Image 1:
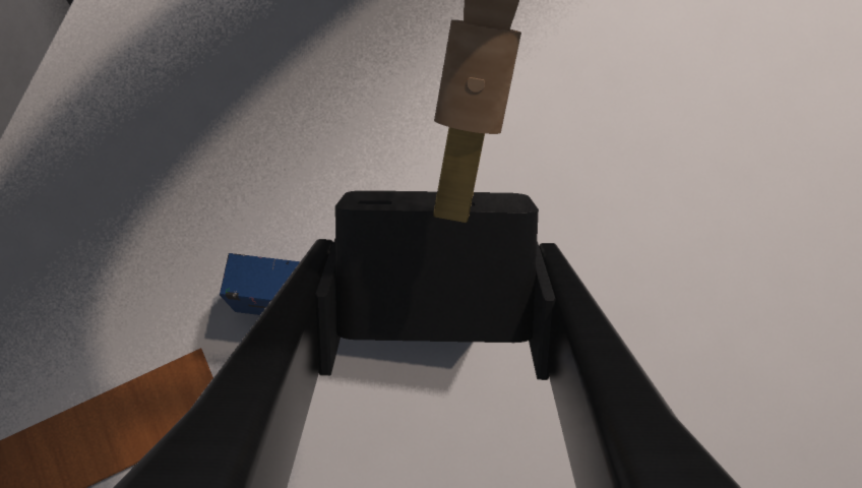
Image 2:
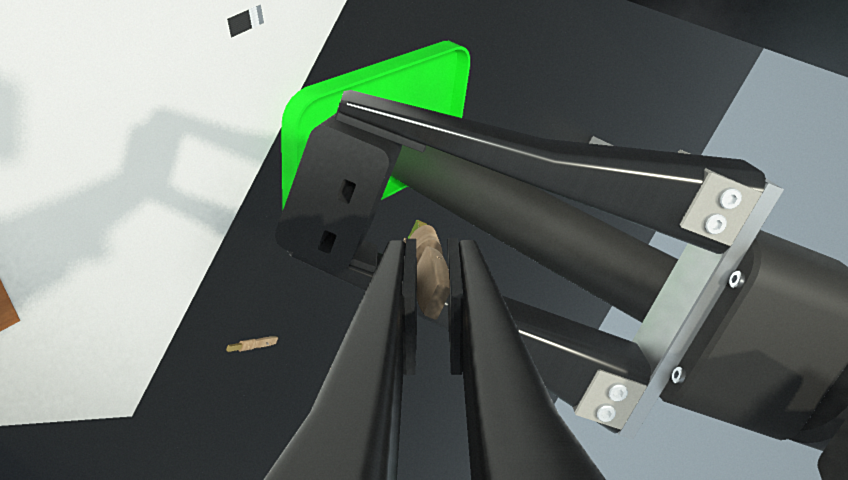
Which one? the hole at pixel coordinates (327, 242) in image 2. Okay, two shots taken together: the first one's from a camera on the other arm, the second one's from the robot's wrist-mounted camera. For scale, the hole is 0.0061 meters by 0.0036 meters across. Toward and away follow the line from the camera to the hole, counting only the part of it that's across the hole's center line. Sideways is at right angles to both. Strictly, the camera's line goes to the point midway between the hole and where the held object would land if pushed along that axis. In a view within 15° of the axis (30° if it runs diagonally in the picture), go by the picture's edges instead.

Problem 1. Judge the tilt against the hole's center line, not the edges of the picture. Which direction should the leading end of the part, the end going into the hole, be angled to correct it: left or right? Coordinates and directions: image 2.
right
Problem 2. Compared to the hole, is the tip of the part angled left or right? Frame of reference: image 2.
Left.
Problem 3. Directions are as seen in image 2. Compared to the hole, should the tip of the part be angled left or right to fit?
Right.
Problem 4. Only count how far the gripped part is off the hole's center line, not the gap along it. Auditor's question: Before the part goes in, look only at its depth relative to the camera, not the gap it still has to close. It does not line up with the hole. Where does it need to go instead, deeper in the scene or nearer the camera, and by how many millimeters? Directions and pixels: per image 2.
Deeper in the scene, 16.0 mm
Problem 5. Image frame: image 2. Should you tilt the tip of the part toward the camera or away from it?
toward
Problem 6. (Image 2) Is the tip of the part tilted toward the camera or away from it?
away
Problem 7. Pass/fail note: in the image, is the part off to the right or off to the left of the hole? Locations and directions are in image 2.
Off to the right
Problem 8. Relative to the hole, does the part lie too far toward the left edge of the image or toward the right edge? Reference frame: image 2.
It lies too far toward the right edge.
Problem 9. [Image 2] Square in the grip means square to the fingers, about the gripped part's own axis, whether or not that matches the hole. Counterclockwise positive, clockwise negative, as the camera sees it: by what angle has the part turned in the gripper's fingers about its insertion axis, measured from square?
-25°
